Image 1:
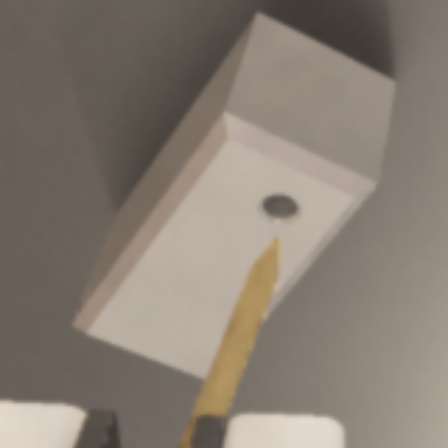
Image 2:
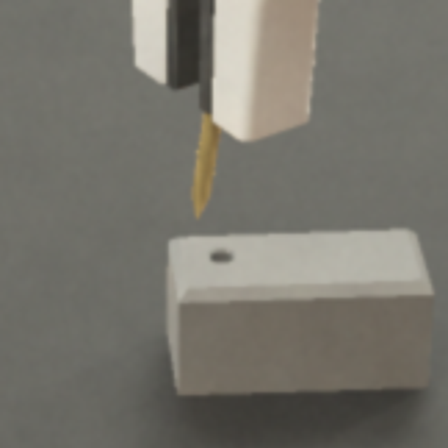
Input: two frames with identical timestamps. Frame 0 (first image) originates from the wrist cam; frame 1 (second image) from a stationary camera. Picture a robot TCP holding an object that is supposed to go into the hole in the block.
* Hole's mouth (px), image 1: (279, 209)
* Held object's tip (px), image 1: (277, 238)
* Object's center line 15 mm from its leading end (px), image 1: (228, 365)
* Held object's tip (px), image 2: (197, 217)
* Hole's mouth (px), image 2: (221, 255)
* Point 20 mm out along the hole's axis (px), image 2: (223, 144)
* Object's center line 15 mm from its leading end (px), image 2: (210, 137)
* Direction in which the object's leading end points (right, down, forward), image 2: [-0.06, 0.84, 0.54]
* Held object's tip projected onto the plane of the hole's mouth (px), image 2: (196, 258)
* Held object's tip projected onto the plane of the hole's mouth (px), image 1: (291, 185)

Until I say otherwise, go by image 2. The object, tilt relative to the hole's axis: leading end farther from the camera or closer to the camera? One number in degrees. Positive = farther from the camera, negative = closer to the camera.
3

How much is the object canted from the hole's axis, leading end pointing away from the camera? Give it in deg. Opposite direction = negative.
3

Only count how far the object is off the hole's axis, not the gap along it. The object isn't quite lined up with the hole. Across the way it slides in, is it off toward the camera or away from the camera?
toward

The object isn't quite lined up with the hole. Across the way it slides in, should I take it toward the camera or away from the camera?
away

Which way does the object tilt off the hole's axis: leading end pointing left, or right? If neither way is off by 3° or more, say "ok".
Left

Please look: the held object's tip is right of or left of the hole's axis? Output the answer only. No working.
Left

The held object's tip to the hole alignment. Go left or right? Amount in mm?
Right, 3.8 mm

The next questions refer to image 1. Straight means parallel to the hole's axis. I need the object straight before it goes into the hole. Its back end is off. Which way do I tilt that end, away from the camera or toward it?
Toward the camera.
